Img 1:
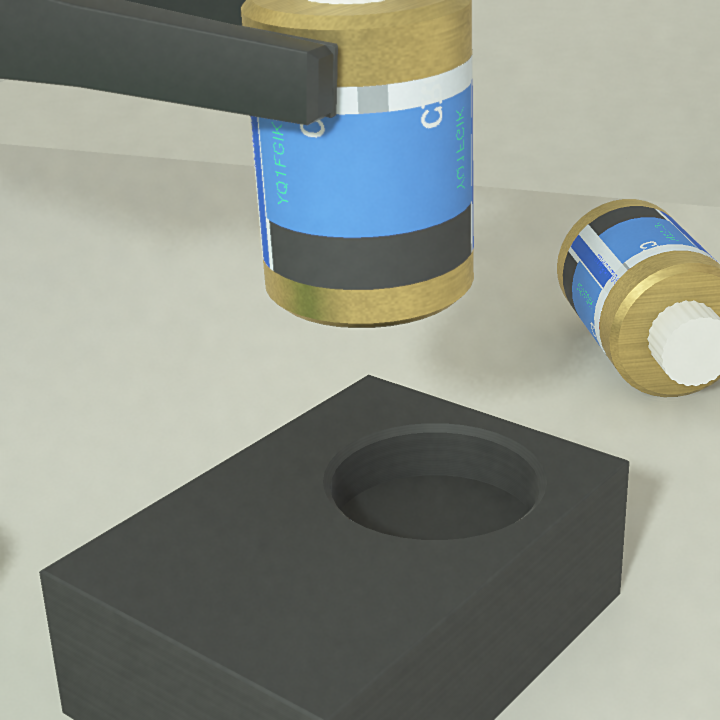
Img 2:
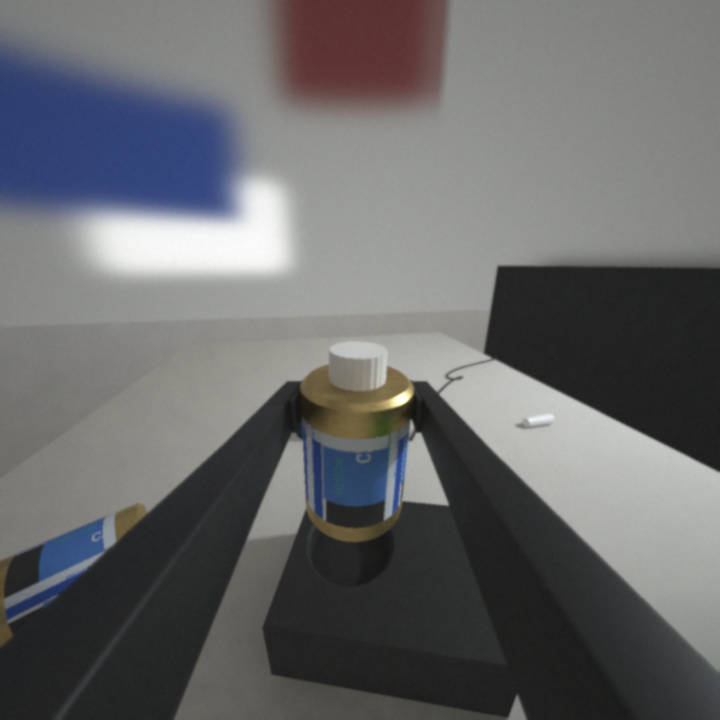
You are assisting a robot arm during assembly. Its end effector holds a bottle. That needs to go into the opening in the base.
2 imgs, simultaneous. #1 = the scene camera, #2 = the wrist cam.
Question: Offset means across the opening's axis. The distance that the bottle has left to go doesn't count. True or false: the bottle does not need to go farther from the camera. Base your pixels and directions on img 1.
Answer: True
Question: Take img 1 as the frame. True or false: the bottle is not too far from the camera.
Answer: False
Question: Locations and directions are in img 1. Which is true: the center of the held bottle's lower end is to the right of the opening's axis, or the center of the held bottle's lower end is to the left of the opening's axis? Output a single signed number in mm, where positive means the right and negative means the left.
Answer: -13.2
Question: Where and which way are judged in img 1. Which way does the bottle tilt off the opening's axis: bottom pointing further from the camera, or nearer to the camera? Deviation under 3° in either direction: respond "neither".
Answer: neither
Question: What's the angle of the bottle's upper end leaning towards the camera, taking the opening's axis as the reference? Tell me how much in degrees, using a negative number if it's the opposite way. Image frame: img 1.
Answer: 1
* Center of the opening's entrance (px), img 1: (434,477)
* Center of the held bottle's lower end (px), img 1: (369,286)
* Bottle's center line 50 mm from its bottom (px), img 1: (358,49)
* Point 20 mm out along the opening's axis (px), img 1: (434,397)
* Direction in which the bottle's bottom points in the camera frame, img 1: [0.05, 0.88, 0.46]
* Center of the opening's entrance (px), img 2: (350,539)
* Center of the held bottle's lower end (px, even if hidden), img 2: (353,499)
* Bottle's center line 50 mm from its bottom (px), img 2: (356,403)
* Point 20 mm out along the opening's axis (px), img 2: (350,512)
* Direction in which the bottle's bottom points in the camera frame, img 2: [-0.03, 0.94, 0.33]
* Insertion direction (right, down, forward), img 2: [0.00, 0.94, 0.33]
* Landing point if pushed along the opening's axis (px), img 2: (354,565)
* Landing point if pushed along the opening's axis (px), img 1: (374,466)
